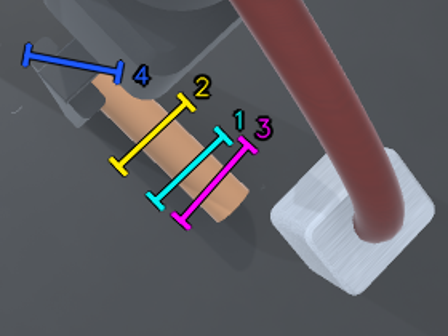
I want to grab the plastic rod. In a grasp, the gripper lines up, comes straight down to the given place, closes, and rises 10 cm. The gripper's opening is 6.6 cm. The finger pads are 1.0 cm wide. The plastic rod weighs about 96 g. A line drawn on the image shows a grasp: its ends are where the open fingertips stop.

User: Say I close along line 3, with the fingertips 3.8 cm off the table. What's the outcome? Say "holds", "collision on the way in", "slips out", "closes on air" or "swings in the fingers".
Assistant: closes on air
